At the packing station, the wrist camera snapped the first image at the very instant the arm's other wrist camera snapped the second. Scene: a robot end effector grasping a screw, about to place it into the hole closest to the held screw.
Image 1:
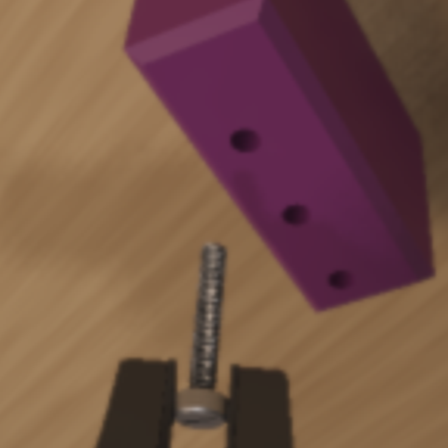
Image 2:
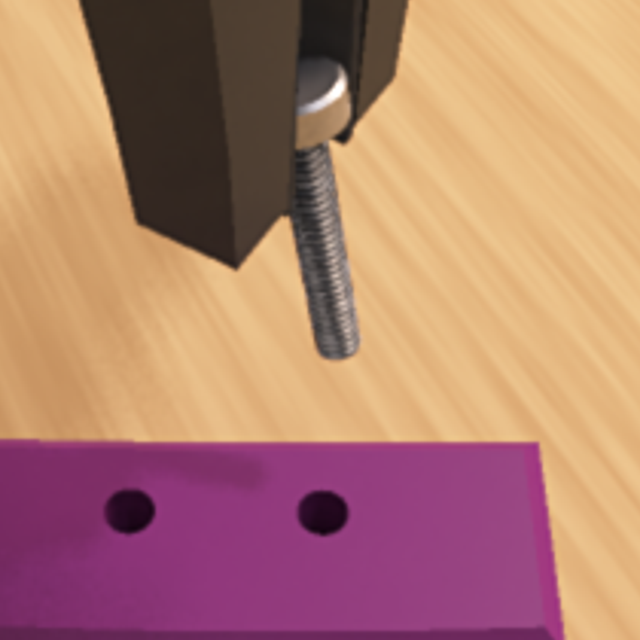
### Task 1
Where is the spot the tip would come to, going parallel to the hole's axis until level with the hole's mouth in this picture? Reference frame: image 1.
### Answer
(224, 145)
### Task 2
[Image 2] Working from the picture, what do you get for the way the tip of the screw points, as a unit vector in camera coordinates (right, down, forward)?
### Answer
[0.12, 0.69, 0.71]
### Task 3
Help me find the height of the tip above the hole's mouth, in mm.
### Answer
17.1 mm
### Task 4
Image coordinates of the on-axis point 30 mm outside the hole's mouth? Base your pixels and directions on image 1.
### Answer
(231, 337)
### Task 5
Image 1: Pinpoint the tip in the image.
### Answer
(214, 248)
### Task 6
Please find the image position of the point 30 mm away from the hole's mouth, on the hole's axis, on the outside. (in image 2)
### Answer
(342, 241)
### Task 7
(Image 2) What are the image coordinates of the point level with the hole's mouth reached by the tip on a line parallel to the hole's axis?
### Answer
(328, 480)
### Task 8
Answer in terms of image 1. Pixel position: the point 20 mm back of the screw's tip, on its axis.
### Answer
(199, 415)
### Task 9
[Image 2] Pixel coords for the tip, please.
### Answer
(338, 345)
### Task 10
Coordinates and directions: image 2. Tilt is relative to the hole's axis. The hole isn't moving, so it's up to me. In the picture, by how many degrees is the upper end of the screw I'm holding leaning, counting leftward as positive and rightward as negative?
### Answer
9.8°
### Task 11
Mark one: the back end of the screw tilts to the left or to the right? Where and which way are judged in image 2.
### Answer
left
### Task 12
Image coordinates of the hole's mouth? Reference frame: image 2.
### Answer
(322, 512)
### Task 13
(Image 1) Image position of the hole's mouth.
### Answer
(245, 140)
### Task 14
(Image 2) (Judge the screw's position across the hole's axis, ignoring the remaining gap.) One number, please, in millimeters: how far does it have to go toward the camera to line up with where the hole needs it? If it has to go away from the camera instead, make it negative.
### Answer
+2.7 mm
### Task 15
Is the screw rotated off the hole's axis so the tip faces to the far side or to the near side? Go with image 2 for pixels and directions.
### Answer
Near side
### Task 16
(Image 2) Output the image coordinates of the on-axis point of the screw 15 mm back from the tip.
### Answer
(305, 162)
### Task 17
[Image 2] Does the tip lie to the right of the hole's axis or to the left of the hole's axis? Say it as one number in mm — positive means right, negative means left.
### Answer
0.2
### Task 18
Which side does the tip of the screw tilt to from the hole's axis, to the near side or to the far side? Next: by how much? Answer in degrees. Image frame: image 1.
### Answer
Near side, 11.0°
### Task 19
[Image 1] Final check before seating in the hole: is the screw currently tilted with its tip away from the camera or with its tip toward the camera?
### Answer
It is tilted with its tip 11.0° toward the camera.
